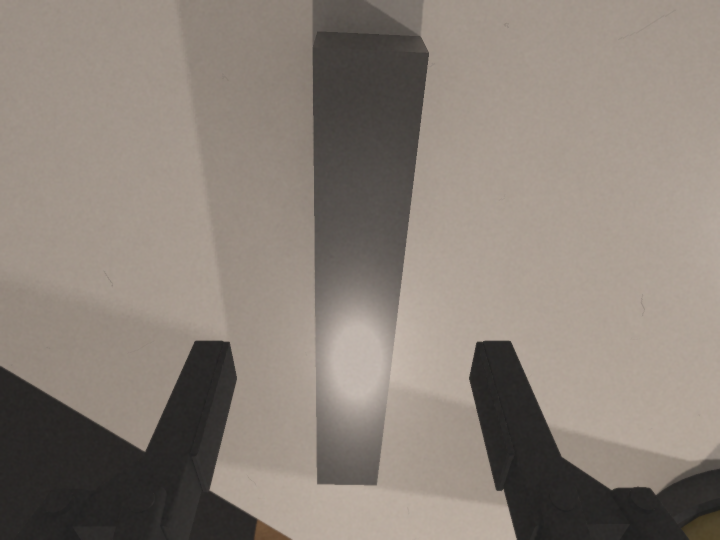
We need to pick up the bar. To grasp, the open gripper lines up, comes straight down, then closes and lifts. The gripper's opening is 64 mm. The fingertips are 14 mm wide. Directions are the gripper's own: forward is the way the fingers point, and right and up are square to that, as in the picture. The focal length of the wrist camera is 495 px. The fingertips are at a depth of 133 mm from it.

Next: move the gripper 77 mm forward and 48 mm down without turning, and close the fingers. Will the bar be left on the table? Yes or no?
No
